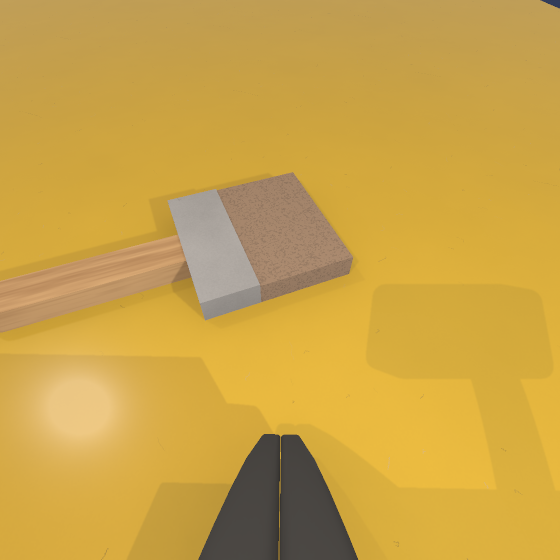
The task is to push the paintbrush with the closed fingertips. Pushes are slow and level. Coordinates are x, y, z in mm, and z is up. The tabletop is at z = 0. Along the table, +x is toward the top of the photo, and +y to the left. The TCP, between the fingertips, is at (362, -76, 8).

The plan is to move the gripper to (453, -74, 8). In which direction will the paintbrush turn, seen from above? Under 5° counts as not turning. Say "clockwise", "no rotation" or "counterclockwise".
counterclockwise
